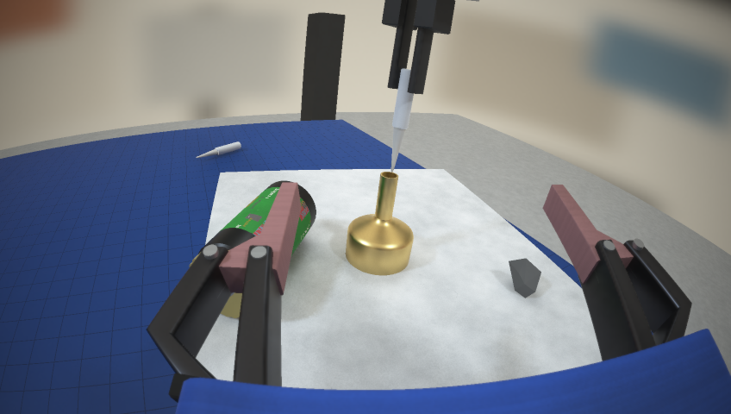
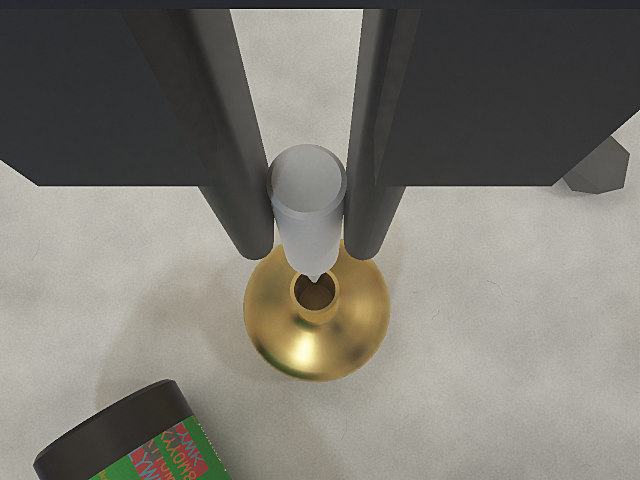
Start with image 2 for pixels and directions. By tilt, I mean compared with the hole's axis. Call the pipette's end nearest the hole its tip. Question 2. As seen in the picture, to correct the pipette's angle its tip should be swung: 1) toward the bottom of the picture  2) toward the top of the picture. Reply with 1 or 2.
2
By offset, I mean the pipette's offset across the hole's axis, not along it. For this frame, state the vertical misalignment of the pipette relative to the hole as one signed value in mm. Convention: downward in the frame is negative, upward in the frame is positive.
+3 mm
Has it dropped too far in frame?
No
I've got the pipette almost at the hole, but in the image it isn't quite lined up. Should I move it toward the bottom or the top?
bottom
